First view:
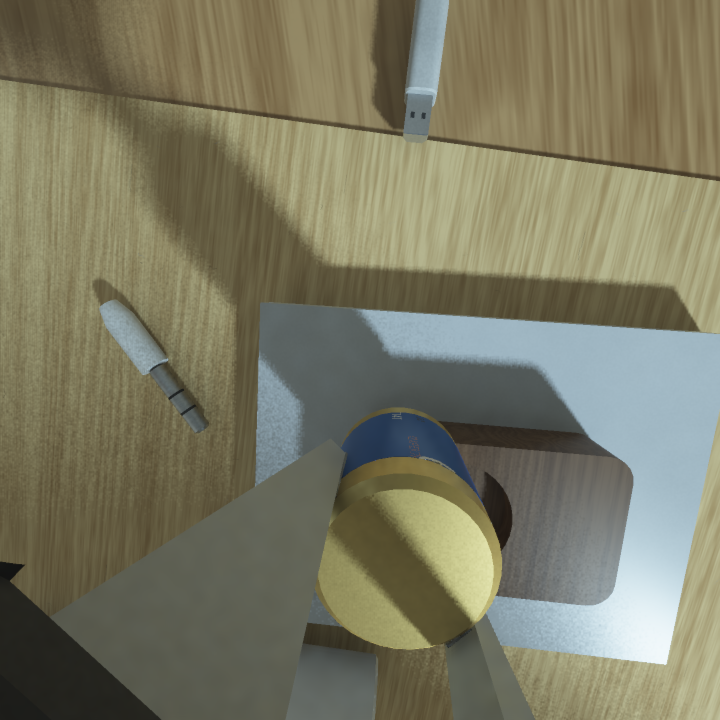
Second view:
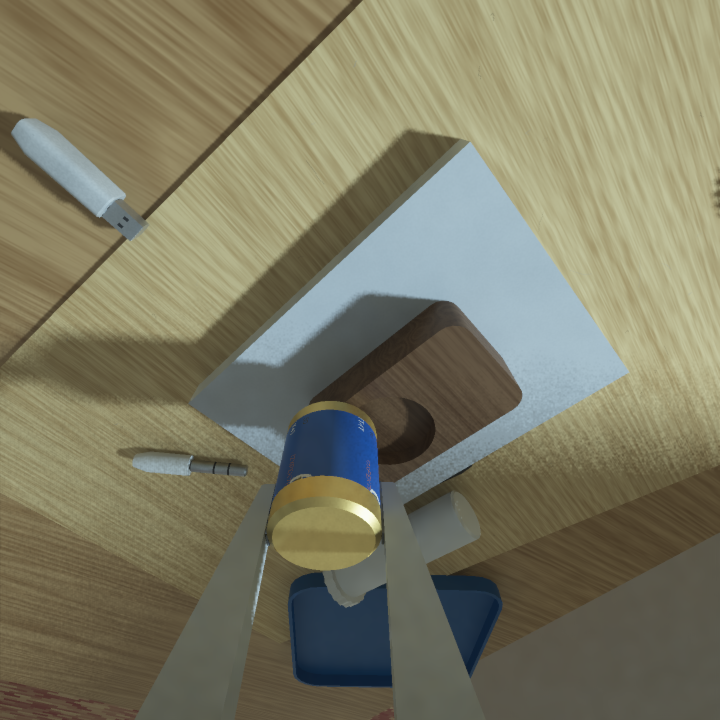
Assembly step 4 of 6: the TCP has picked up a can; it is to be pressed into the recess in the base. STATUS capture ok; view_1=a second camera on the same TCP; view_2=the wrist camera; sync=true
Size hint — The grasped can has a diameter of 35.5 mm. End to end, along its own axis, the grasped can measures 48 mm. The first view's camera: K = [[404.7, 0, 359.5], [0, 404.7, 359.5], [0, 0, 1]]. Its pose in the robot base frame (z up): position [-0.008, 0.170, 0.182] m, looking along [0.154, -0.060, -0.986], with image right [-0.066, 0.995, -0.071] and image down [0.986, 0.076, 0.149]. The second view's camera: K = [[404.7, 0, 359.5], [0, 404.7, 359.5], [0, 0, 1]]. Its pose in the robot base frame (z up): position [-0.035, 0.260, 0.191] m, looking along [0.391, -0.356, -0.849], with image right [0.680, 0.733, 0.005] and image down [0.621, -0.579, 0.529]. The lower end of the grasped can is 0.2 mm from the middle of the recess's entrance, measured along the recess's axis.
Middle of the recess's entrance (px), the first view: [450, 519]
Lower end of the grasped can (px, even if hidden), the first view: [398, 463]
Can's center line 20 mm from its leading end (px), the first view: [399, 495]
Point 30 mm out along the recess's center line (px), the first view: [469, 590]
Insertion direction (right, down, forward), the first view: [0.07, -0.15, 0.99]
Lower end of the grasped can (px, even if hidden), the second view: [332, 432]
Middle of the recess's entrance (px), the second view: [390, 432]
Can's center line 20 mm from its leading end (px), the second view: [329, 469]
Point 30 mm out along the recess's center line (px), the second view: [396, 492]
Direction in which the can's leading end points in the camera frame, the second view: [-0.01, -0.53, 0.85]
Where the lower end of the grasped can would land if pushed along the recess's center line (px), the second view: [332, 432]
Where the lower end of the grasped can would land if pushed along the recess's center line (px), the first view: [398, 463]
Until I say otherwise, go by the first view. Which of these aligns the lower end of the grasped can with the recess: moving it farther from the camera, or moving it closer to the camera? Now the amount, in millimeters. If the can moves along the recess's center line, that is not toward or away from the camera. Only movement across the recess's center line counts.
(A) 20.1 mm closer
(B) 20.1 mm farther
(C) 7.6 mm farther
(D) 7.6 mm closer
B
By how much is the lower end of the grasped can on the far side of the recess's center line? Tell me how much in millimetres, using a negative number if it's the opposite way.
-20.1
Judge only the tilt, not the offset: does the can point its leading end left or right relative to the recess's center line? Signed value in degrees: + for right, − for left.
0
